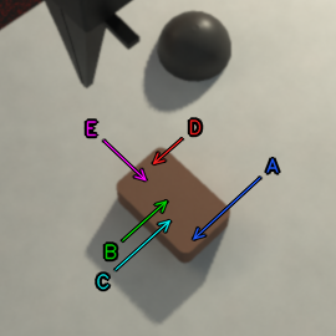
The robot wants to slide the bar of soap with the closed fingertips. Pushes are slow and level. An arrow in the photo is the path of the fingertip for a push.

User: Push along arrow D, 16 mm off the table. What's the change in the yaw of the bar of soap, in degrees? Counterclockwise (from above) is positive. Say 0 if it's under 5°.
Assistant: 14
